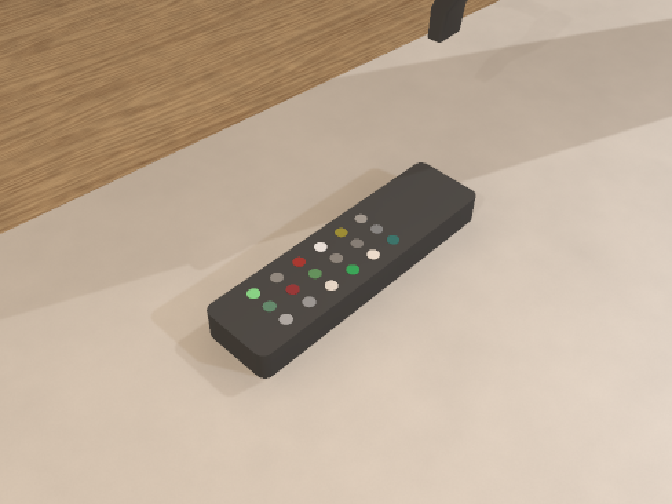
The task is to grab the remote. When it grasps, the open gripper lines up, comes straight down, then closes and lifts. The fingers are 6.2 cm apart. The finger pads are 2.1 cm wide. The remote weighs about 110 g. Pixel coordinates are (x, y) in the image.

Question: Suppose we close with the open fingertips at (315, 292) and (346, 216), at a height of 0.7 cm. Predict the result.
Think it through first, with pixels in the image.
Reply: Way in: a finger hits the remote at (365, 204).
Answer: A finger hits the remote on the way in.
